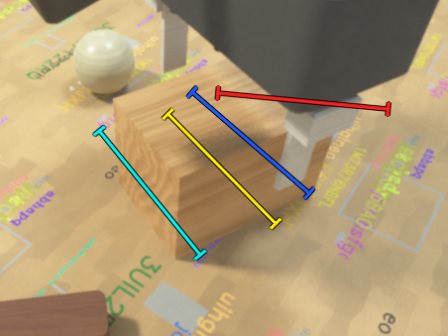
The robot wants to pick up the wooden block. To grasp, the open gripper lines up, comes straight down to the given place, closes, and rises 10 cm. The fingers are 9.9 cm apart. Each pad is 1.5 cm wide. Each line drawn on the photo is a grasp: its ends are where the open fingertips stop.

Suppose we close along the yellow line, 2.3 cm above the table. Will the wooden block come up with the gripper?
Yes.
